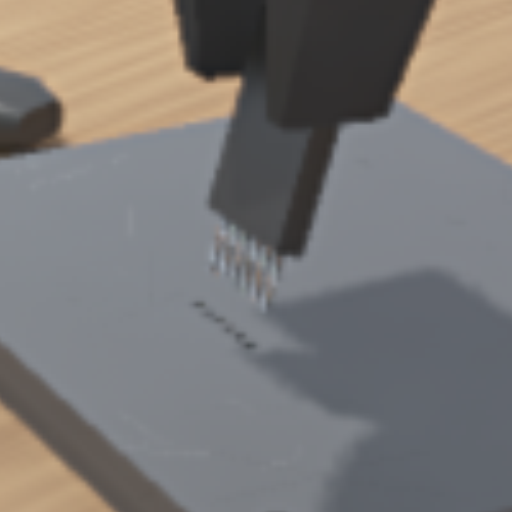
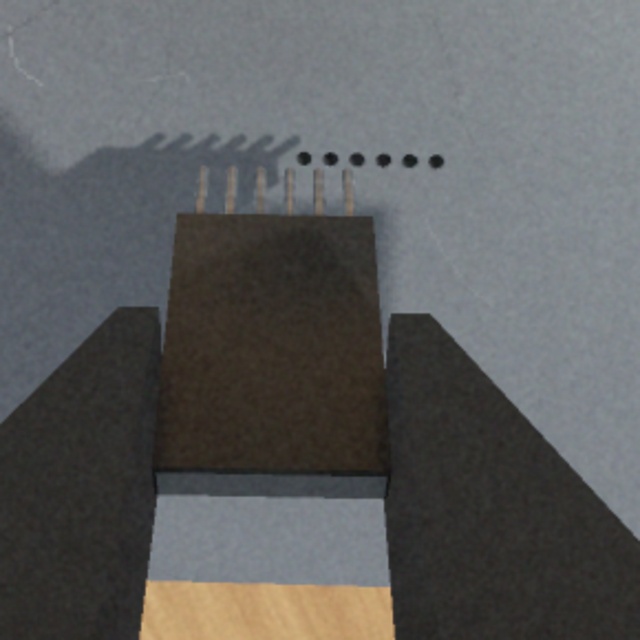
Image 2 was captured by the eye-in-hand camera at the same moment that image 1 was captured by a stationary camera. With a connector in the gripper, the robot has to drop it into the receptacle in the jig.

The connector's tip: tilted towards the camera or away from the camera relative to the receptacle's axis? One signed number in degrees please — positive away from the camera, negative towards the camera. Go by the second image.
-18.5
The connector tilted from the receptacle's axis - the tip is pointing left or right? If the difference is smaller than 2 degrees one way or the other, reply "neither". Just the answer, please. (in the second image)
neither
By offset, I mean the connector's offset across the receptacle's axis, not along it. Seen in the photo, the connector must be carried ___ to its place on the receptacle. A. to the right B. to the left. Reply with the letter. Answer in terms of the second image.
A
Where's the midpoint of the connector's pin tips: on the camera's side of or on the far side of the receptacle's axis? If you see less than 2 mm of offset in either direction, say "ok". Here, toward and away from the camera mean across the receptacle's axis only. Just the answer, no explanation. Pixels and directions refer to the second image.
Camera's side
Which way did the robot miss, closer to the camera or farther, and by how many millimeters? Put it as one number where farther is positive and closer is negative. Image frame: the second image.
-3.7 mm
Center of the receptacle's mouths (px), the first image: (224,324)
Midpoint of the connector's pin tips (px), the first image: (237,289)
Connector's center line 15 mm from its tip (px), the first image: (274,160)
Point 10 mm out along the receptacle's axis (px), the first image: (222,243)
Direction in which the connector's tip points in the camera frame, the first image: [-0.25, 0.95, 0.21]
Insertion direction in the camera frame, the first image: [0.05, 0.94, 0.34]
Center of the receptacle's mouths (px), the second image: (370,160)
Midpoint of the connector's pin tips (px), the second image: (275,171)
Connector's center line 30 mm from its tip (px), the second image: (271,480)
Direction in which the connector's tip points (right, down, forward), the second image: [0.01, -0.68, 0.73]
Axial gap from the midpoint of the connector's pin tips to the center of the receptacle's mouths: 8.4 mm
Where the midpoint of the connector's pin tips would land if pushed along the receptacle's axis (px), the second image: (276,131)
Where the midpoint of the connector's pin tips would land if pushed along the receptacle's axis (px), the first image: (238,358)
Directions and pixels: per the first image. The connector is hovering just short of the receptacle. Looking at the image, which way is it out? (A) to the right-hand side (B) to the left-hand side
A
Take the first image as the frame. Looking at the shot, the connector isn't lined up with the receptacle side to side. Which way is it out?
Right
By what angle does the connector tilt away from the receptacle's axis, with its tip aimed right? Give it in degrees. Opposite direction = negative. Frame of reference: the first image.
-16.2
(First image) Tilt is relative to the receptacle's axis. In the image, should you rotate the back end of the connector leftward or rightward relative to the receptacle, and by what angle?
Leftward, 16.2°
